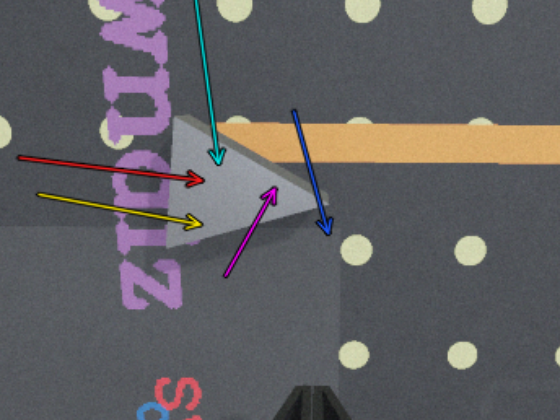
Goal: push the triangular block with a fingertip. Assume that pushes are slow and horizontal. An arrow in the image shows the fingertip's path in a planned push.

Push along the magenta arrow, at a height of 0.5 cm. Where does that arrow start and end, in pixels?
From (225, 275) to (274, 189)

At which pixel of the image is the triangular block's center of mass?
(228, 186)

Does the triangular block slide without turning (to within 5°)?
No.
